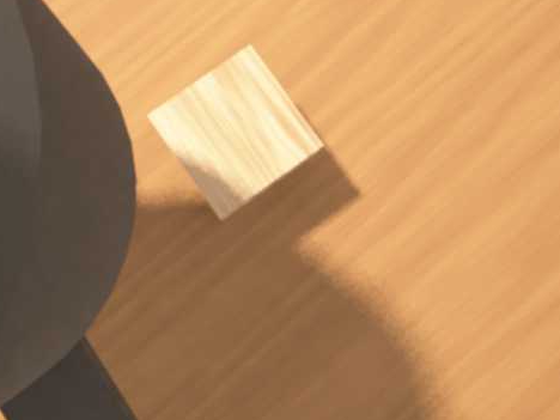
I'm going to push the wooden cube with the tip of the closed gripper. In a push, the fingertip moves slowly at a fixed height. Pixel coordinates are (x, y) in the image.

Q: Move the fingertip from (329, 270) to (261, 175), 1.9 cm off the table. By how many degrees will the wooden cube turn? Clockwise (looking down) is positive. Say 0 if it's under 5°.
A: 0
